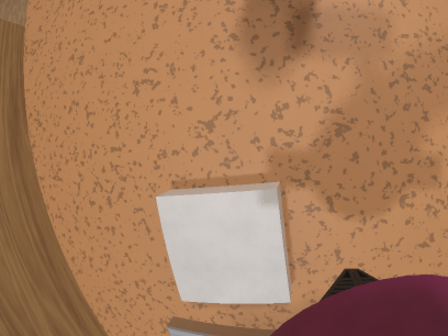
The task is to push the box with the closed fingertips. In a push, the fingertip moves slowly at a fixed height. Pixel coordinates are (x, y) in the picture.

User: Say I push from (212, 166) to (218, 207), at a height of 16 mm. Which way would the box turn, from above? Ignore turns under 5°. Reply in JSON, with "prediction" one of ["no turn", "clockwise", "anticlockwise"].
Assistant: {"prediction": "no turn"}

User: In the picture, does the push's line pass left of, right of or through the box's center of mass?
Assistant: Through it

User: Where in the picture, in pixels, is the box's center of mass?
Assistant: (226, 246)

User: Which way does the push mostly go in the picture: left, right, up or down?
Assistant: down
